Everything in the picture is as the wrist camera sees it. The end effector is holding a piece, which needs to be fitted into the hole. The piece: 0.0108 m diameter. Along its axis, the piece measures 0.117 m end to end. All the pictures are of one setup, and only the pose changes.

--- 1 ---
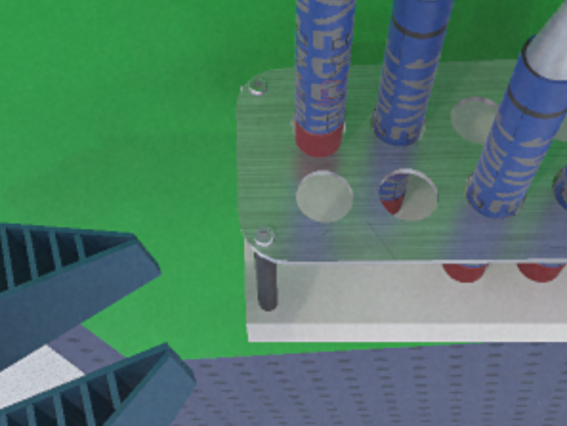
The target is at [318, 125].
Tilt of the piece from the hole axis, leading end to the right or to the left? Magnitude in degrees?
0°
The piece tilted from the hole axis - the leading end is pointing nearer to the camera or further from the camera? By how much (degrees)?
0°
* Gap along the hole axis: 1.5 mm

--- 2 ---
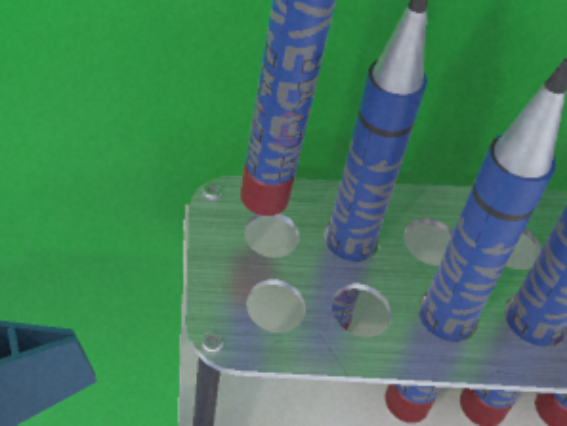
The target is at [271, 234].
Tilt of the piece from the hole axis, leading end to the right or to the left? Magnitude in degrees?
Left, 2°
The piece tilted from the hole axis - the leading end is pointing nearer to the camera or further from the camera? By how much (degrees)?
Nearer, 1°
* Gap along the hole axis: 13.2 mm

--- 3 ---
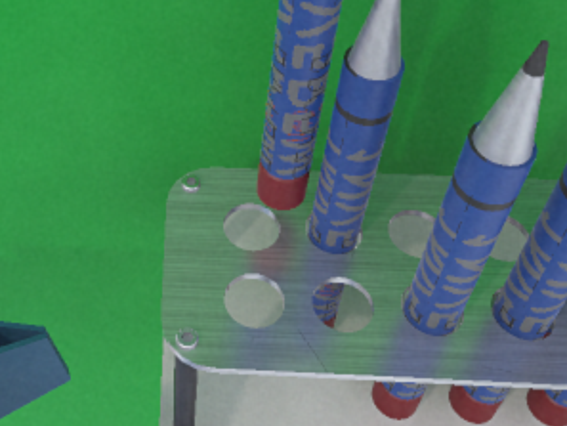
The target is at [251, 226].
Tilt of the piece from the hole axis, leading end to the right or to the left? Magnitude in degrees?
0°
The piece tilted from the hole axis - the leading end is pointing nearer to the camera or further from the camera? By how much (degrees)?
0°
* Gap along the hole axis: 7.1 mm

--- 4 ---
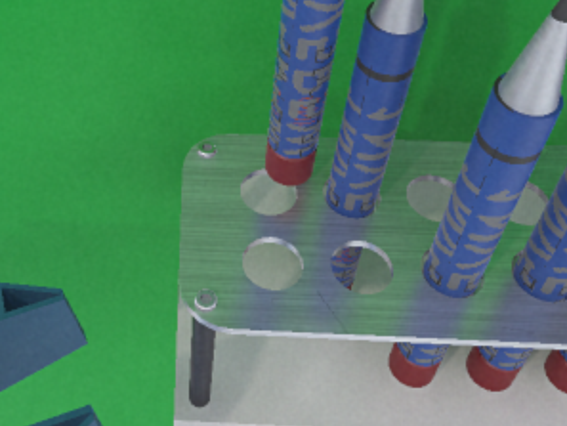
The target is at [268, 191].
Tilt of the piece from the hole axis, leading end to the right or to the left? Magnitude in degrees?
Right, 1°
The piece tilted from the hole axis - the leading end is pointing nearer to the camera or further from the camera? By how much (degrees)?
Further, 6°
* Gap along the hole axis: 0.6 mm
